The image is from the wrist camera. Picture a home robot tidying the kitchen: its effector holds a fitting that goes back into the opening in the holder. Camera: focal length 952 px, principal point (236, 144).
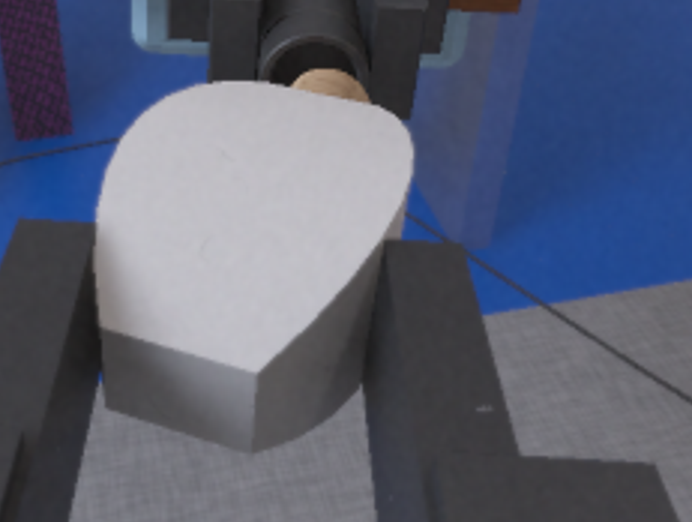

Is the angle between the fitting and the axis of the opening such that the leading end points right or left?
Right
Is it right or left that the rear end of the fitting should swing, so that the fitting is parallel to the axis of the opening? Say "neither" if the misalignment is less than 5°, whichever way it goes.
Right
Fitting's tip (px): (330, 104)
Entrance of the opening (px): (314, 85)
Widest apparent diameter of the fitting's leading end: 81 px
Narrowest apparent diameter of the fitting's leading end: 67 px
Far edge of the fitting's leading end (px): (333, 139)
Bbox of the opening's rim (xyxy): [270, 45, 357, 122]
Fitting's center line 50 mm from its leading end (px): (230, 291)
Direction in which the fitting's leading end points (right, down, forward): [0.34, -0.52, 0.79]
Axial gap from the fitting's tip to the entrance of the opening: 7.0 mm
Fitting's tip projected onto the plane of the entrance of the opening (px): (328, 85)
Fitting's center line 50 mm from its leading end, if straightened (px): (349, 297)
